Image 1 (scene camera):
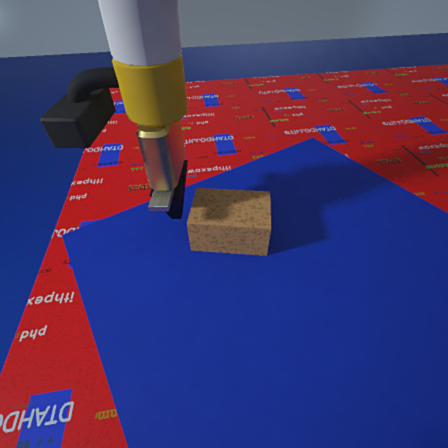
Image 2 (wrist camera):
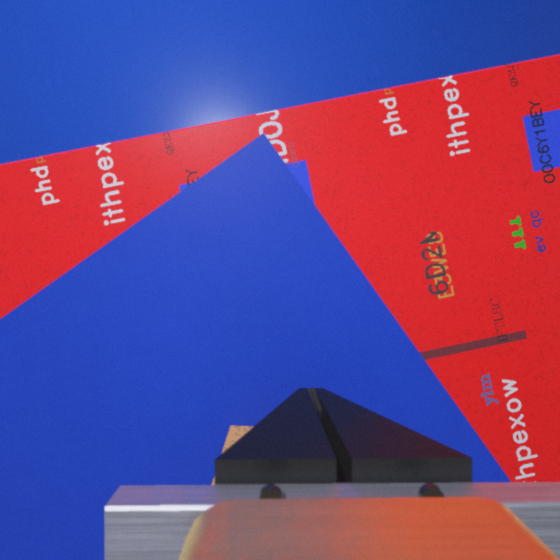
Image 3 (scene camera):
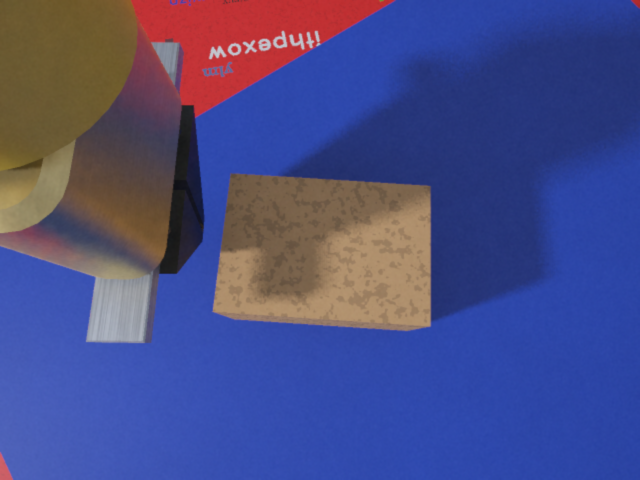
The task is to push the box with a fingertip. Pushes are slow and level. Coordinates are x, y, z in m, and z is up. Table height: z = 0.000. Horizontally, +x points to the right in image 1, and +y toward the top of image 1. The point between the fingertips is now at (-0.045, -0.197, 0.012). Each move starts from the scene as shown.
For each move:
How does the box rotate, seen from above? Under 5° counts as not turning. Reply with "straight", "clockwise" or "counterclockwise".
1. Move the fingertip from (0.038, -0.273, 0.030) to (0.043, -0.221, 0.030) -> counterclockwise
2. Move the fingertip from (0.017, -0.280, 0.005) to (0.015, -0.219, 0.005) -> straight
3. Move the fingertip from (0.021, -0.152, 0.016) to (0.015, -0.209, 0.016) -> straight
